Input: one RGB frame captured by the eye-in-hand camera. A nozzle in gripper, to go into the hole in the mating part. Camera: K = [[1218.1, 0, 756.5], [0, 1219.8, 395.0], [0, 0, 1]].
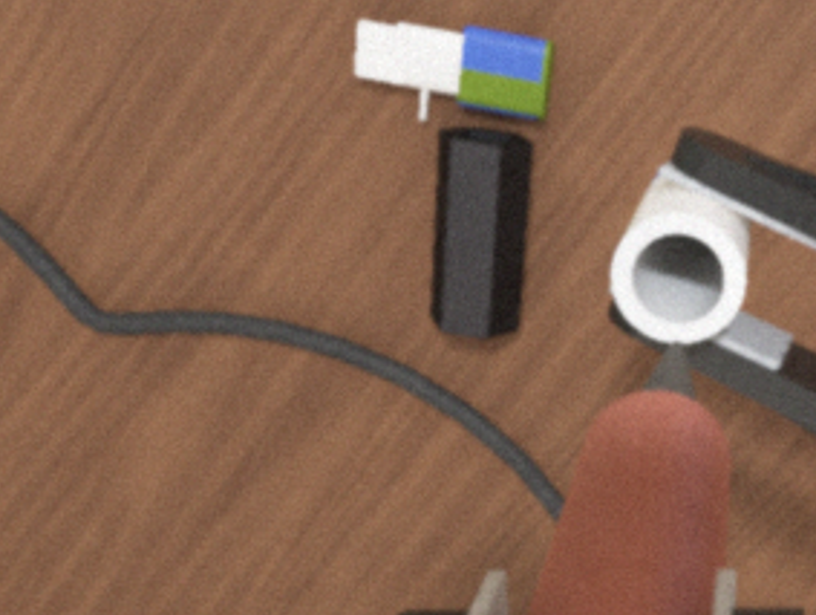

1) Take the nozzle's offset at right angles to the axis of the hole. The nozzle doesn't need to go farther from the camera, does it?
No, it doesn't.
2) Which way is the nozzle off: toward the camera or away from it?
Away from the camera, 7.1 mm.
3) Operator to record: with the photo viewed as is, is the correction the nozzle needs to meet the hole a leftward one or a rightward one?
Leftward
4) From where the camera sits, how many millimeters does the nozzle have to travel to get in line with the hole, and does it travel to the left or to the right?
1.8 mm, to the left
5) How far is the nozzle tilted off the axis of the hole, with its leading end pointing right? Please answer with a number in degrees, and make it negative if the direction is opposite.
-1
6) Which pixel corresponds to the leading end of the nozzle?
(677, 347)
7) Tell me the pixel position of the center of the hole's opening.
(678, 279)
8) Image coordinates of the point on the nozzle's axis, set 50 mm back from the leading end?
(636, 570)
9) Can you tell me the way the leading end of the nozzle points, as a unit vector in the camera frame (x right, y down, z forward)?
[0.00, -0.36, 0.93]
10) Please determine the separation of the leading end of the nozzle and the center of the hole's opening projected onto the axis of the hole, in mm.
1.5 mm
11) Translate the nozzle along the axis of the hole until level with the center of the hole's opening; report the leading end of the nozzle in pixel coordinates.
(678, 342)
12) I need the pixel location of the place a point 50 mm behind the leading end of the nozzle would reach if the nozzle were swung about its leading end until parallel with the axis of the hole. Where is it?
(622, 569)
